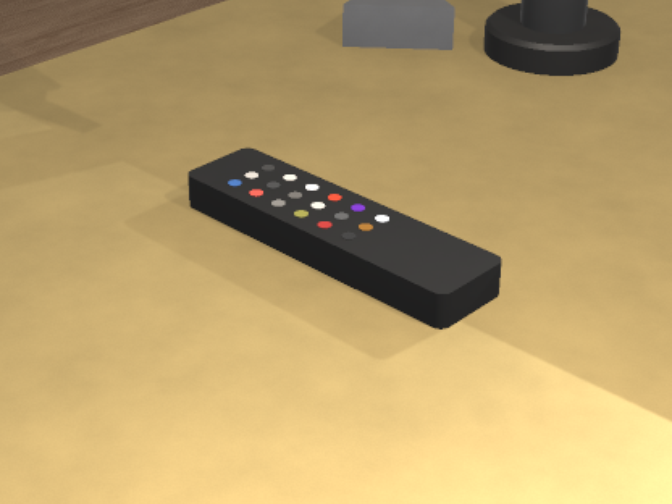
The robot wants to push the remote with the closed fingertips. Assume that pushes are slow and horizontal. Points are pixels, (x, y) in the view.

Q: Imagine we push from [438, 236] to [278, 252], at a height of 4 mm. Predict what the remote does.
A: It slides, and turns clockwise by about 15° (seen from above).
